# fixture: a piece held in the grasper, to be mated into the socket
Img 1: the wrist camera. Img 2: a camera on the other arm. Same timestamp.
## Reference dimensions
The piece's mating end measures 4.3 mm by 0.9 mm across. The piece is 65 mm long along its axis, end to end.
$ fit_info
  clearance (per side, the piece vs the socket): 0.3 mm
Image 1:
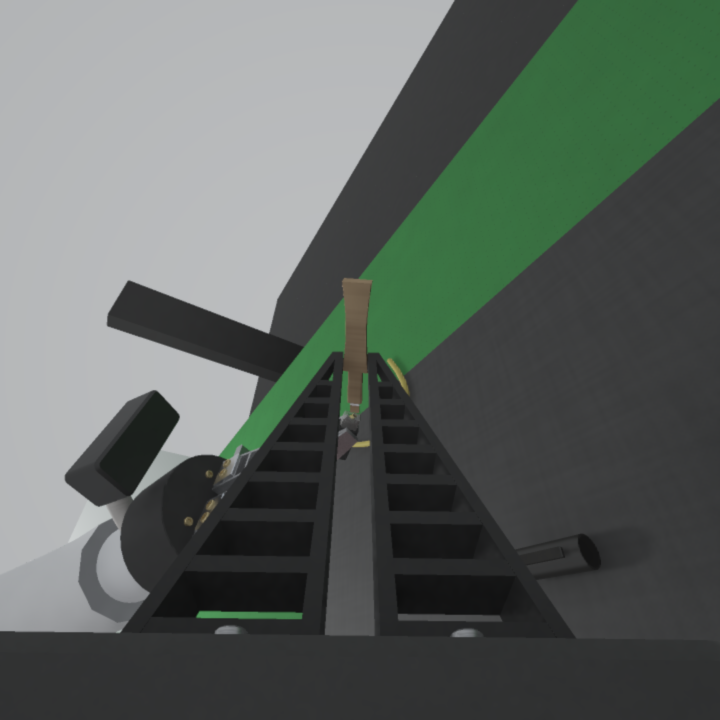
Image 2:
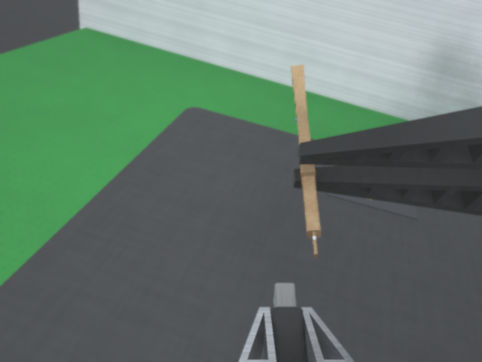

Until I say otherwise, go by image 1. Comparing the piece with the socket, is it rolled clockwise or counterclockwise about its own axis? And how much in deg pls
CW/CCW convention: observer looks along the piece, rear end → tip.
Hard to tell from this view: somewhere between 27° clockwise and 0°. A closer look or another angle would help.

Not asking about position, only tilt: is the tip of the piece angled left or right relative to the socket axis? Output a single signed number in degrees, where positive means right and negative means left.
17

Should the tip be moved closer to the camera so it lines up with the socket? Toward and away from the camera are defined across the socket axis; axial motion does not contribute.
No

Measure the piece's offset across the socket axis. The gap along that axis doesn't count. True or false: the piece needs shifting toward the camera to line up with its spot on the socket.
False

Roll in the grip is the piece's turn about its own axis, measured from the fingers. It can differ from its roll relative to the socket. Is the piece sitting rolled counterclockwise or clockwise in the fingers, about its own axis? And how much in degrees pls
Can't tell exactly from this view: somewhere between 15° clockwise and 13° counterclockwise. I'd look again from closer, or from another side.

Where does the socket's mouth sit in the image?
(352, 415)

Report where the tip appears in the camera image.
(354, 412)

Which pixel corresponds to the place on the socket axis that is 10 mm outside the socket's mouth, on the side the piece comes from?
(358, 400)

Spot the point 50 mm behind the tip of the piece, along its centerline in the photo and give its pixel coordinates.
(356, 315)

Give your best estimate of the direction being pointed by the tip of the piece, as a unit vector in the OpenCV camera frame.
[-0.02, 0.86, 0.50]

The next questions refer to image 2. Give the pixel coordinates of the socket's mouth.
(283, 290)

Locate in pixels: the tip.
(316, 256)

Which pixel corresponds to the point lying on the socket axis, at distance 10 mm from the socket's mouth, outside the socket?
(281, 259)

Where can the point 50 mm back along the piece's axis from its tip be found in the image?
(301, 110)

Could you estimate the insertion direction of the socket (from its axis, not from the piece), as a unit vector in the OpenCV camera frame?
[0.00, 0.72, -0.69]

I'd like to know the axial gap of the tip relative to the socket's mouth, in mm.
9.7 mm

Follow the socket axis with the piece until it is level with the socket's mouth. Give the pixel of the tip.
(320, 287)

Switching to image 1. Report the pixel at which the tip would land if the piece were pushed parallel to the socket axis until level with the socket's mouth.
(348, 426)
